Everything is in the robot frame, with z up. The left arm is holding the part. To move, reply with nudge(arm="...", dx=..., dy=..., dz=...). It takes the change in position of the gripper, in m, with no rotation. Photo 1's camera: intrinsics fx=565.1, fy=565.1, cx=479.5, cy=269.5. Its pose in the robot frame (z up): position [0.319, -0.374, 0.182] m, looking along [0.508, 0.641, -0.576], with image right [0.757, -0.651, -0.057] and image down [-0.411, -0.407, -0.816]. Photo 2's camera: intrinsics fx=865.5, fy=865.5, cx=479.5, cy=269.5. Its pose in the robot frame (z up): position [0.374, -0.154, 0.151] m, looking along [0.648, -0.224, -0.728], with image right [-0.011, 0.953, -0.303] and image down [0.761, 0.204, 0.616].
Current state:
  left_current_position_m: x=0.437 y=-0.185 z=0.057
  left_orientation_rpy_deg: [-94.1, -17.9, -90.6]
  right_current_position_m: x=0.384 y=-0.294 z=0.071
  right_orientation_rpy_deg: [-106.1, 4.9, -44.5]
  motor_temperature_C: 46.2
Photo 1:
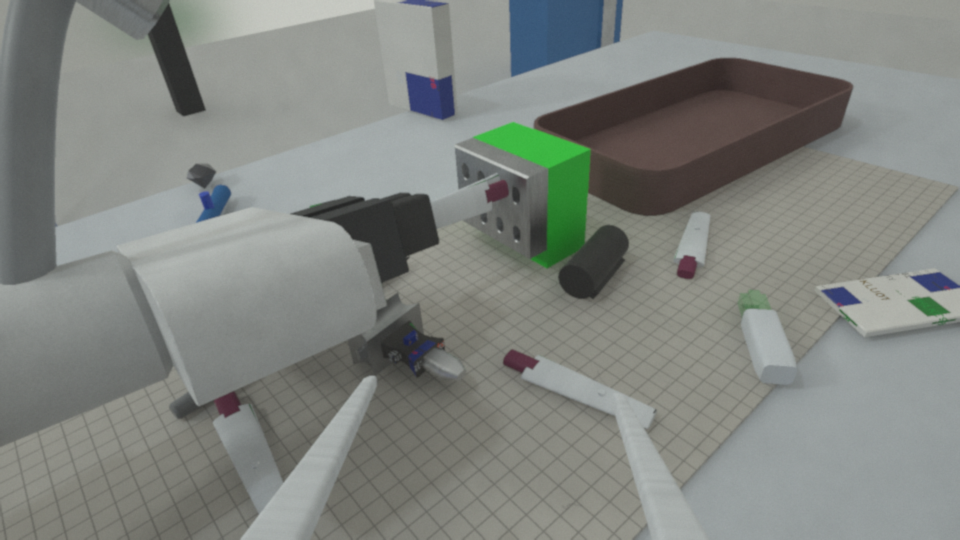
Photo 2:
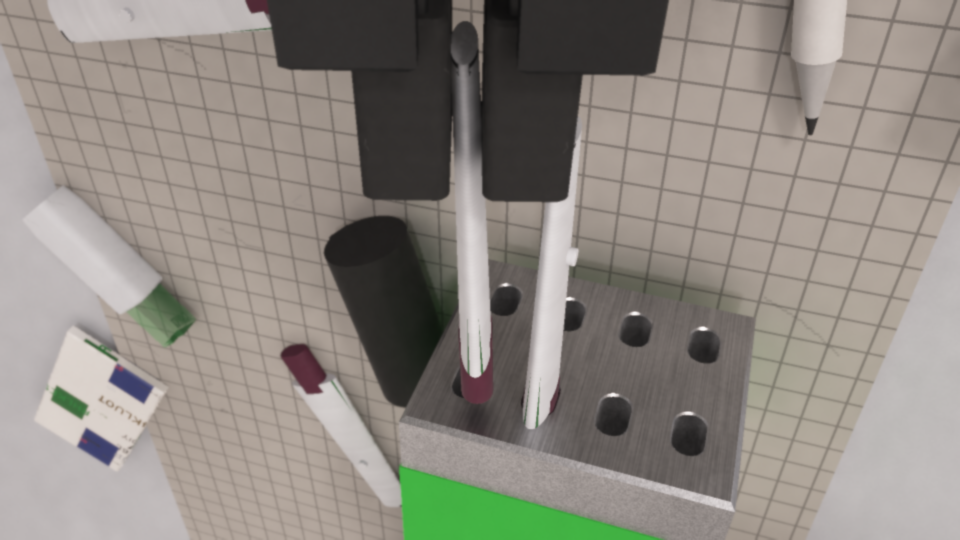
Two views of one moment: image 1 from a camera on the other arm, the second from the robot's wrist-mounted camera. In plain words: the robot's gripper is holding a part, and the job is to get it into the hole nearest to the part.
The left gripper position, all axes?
x=0.437 y=-0.185 z=0.057
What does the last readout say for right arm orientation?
[-106.1, 4.9, -44.5]
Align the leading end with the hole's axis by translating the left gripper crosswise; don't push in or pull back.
nudge(arm="left", dx=0.000, dy=-0.003, dz=-0.005)
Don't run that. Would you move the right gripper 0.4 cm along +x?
nudge(arm="right", dx=0.004, dy=0.000, dz=0.000)
